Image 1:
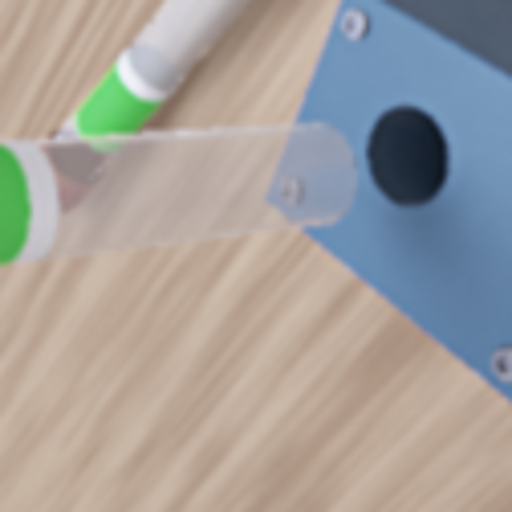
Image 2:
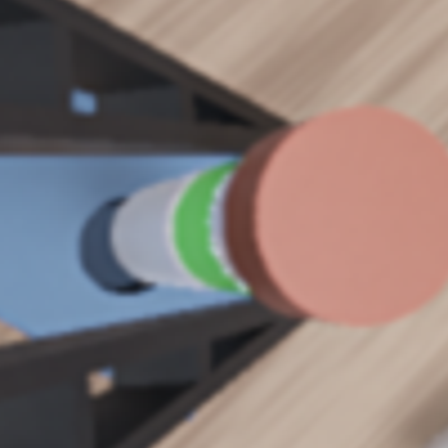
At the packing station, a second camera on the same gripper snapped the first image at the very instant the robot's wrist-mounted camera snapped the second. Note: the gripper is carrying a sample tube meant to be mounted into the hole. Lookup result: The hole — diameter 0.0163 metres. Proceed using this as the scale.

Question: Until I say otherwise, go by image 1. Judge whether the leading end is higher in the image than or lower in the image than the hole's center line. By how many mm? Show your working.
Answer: Leading end at (325, 173), hole at (406, 156)
Gap along the axis ≈ 15.2 mm
Pushed straight in, it lands at (387, 166)
Its miss has a component of 8.9 px toward the bottom of the picture
Scale that way ≈ 6.31 px/mm
Offset = 8.9 / 6.31 = 1.4 mm
=> lower, 1.4 mm

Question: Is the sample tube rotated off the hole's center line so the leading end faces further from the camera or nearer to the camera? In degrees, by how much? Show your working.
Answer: If it were straight, the sample tube would be seen about 41° from end-on
It's seen about 45° from end-on
Its tail end leans 45 - 41 = 4° further from the camera, so its leading end points nearer to the camera
=> nearer, 4°

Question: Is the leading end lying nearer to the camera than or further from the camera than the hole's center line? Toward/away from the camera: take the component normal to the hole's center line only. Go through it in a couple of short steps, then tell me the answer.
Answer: Leading end at (325, 173), hole at (406, 156)
Gap along the axis ≈ 15.2 mm
Pushed straight in, it lands at (387, 166)
Its miss has a component of 20.3 px further from the camera
Scale that way ≈ 5.03 px/mm
Offset = 20.3 / 5.03 = 4.0 mm
=> further
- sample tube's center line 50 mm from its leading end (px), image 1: (50, 198)
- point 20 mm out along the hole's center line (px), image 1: (323, 163)
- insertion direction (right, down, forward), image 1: [0.77, -0.01, 0.64]
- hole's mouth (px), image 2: (129, 245)
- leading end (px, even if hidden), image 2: (161, 234)
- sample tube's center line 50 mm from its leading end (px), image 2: (225, 228)
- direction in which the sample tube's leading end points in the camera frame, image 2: [-0.40, 0.13, 0.91]
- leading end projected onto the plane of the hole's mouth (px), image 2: (153, 235)
